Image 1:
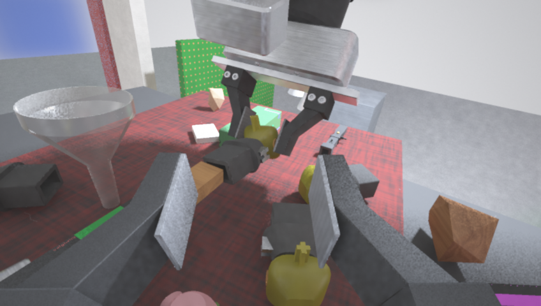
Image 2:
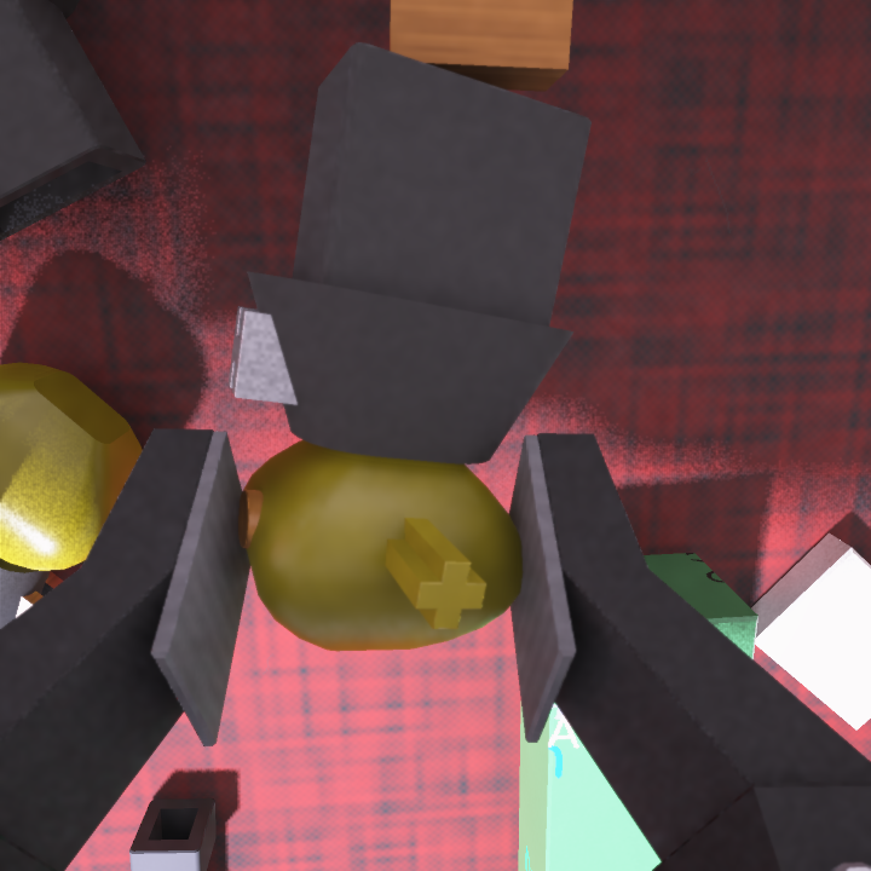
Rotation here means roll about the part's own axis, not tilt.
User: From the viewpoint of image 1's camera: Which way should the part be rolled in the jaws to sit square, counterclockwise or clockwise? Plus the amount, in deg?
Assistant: Clockwise, 18 deg
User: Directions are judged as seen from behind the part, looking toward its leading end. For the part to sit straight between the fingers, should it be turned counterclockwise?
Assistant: Yes
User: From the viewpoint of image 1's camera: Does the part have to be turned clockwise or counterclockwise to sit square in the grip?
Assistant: Clockwise
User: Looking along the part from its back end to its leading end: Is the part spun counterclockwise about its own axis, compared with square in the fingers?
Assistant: No
